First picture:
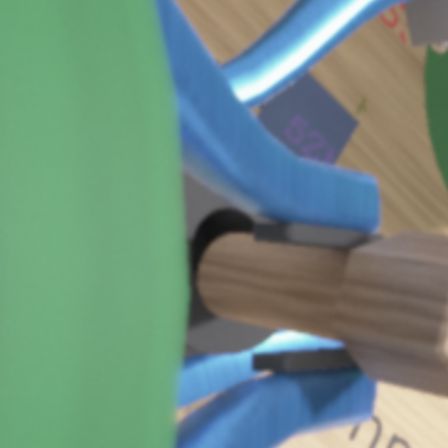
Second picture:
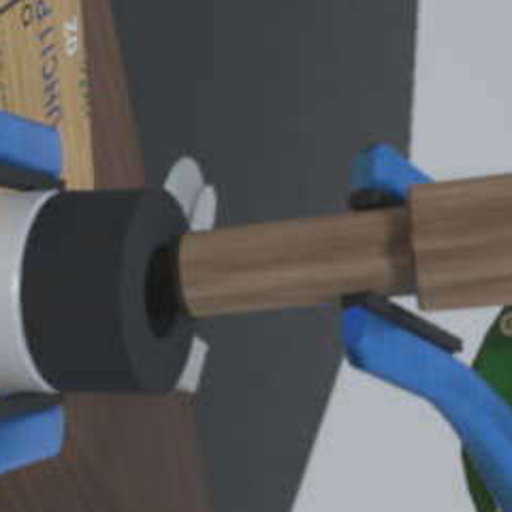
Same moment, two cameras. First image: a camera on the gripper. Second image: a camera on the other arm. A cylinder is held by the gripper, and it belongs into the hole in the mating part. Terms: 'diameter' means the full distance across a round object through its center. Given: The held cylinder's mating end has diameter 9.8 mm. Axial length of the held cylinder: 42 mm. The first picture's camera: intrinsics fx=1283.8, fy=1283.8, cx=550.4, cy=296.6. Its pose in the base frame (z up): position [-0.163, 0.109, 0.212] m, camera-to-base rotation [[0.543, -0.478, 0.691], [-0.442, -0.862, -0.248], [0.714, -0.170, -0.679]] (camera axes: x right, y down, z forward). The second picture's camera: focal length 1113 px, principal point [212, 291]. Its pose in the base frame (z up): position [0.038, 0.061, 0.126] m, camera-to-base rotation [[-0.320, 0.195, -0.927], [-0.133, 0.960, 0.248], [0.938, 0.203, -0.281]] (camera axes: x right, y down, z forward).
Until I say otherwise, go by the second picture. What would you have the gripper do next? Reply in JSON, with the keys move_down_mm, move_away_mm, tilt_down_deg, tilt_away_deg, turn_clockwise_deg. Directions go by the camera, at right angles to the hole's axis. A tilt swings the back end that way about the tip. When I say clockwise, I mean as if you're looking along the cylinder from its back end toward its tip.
{"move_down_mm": 1.9, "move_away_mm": -2.1, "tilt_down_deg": 5, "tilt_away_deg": -4, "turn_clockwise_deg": 0}
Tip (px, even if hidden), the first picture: [227, 274]
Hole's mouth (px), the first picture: [229, 253]
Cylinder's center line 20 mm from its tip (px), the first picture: [342, 296]
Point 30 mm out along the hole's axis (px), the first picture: [416, 251]
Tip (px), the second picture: [181, 274]
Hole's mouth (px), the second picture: [162, 291]
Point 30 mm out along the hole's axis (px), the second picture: [428, 291]
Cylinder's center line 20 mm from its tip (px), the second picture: [353, 256]
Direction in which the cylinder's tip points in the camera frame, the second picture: [-0.96, 0.10, 0.26]
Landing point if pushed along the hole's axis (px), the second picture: [169, 274]
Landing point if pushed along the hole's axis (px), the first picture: [219, 274]
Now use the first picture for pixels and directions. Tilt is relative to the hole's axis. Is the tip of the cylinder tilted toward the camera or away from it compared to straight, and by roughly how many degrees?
Away from the camera, 2°
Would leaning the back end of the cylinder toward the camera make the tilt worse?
Yes
